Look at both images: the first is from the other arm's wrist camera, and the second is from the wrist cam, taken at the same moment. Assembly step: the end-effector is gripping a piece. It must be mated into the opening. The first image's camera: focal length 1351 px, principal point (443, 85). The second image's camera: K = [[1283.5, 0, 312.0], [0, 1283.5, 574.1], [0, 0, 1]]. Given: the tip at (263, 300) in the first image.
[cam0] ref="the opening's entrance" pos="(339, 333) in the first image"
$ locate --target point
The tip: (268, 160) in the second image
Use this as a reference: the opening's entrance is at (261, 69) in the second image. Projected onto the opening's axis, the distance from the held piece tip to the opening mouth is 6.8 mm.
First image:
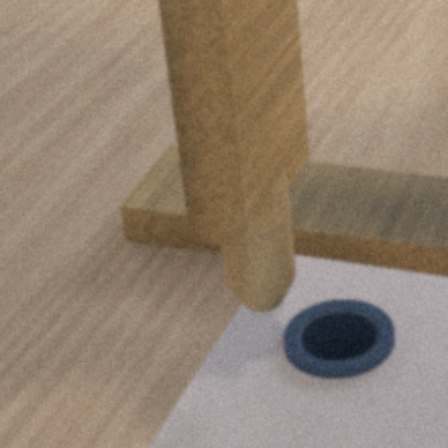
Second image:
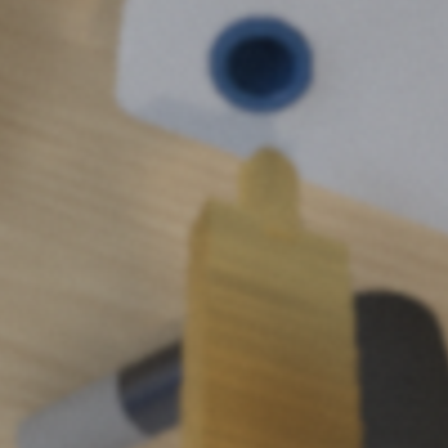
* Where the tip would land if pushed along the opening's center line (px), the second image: (268, 125)
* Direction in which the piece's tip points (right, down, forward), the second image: [-0.03, -0.84, 0.54]
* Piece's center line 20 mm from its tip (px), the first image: (248, 157)
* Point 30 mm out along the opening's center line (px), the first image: (322, 120)
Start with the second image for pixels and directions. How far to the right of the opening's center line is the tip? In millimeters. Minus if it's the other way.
1
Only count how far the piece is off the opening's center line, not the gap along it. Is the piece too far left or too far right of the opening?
right
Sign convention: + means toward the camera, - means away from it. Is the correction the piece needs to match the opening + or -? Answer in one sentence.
The correction is +.
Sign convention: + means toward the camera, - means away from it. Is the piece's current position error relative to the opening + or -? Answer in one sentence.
The error is -.
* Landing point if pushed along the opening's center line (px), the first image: (268, 345)
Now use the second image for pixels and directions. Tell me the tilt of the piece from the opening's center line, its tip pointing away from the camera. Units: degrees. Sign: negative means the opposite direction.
0
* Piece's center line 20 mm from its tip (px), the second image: (269, 269)
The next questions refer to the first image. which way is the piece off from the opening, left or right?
left
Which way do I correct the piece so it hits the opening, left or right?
right
